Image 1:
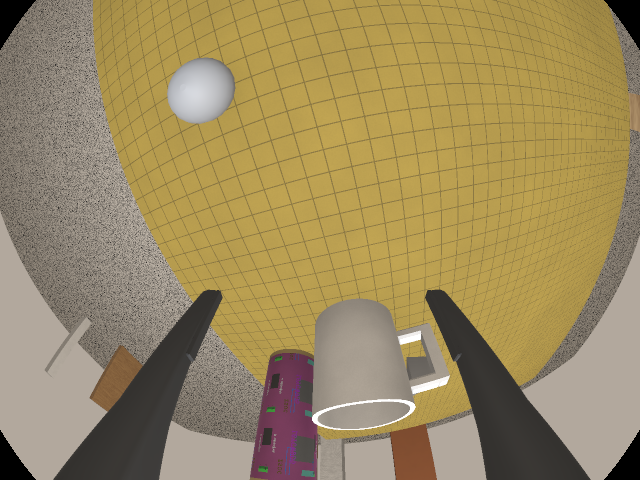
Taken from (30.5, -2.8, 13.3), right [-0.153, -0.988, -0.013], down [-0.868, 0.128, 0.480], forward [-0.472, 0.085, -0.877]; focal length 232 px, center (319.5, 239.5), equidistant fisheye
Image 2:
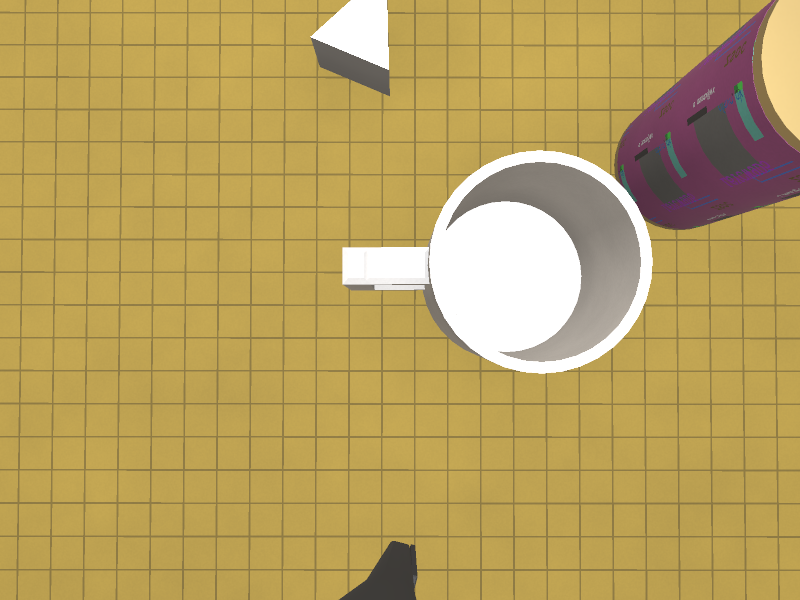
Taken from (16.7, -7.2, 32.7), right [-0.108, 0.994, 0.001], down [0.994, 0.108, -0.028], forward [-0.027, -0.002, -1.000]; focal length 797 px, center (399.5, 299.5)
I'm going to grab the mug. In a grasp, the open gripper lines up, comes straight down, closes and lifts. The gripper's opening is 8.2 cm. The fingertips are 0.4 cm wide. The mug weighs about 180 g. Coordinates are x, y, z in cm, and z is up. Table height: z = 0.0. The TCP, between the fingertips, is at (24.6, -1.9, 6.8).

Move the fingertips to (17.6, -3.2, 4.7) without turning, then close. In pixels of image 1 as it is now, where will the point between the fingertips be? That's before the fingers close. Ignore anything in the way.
(359, 349)

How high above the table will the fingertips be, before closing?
4.7 cm

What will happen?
It slips out as the fingers close.

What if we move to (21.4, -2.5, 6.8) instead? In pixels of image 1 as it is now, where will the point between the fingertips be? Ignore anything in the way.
(345, 343)

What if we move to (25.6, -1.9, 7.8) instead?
(319, 294)

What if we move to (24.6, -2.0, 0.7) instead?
(325, 227)
